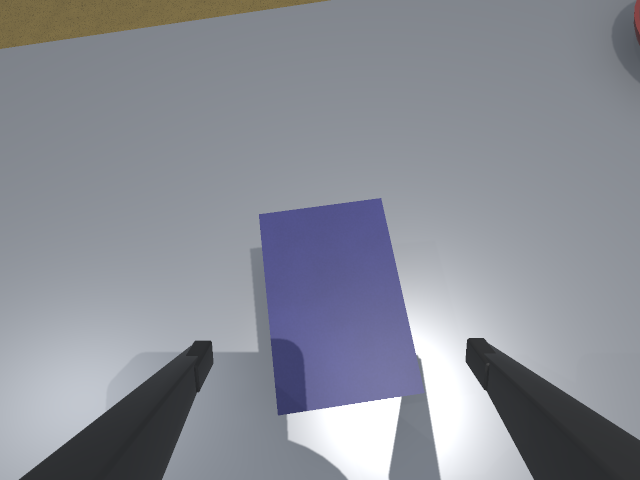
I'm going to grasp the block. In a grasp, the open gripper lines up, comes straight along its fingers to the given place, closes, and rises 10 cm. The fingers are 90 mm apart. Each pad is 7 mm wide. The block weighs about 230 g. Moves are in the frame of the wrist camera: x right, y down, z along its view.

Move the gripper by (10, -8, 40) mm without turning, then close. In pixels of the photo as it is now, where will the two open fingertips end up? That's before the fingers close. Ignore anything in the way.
(258, 311) and (456, 309)

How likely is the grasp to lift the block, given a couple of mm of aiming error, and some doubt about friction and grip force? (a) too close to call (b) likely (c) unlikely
b

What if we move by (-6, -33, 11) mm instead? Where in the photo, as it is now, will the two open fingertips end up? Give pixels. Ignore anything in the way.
(204, 259) and (438, 256)

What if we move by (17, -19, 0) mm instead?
(260, 299) and (513, 297)
